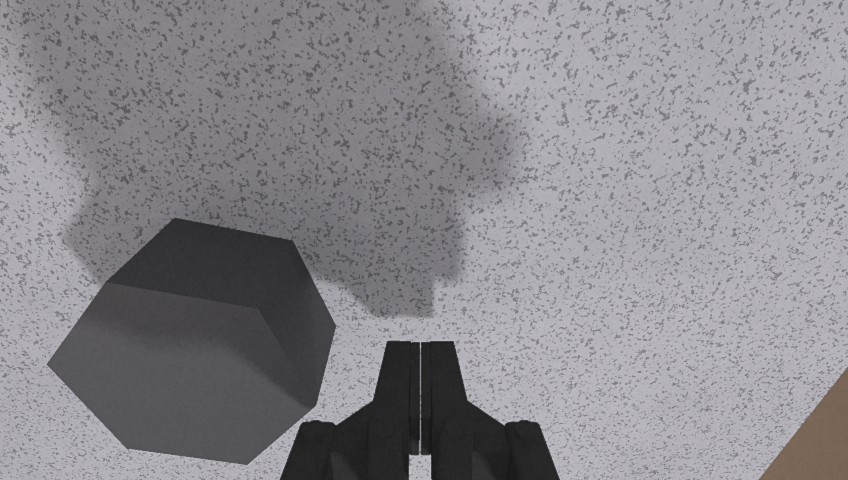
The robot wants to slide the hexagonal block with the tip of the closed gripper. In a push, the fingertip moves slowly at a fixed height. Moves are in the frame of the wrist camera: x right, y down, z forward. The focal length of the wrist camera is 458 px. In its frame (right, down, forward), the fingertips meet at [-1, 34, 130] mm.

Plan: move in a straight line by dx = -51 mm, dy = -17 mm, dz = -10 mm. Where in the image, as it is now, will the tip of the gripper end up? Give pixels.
[226, 304]

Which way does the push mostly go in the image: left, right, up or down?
left

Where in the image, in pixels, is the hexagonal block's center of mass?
[211, 342]

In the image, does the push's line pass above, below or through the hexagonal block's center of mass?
Above it

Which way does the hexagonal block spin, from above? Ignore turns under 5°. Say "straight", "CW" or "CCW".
CCW
